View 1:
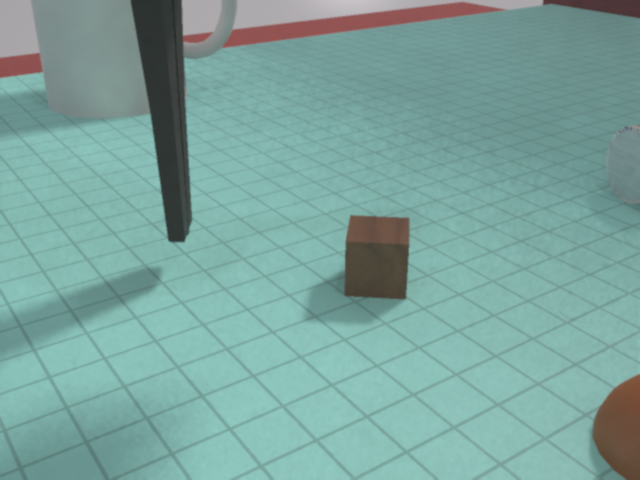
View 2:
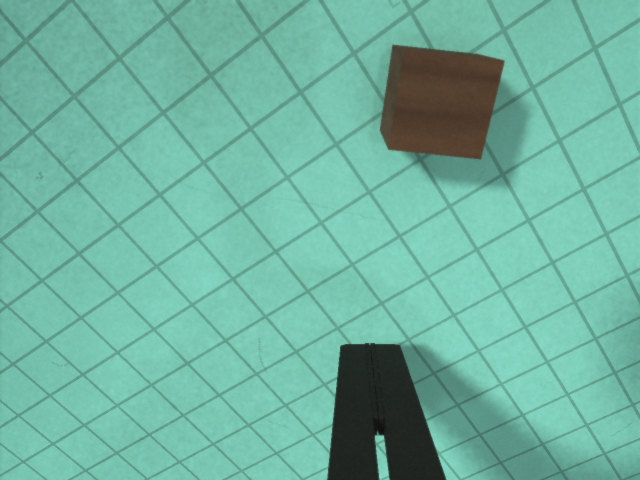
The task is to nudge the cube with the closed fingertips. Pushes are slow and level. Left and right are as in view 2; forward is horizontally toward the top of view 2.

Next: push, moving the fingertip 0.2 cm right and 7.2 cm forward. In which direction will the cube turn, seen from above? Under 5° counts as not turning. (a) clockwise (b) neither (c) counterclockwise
a

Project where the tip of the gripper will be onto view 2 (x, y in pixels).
(391, 88)

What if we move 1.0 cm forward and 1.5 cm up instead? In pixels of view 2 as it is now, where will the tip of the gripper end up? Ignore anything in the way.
(375, 355)

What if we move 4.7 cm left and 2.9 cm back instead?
(215, 425)

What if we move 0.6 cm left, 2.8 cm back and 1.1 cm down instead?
(344, 398)
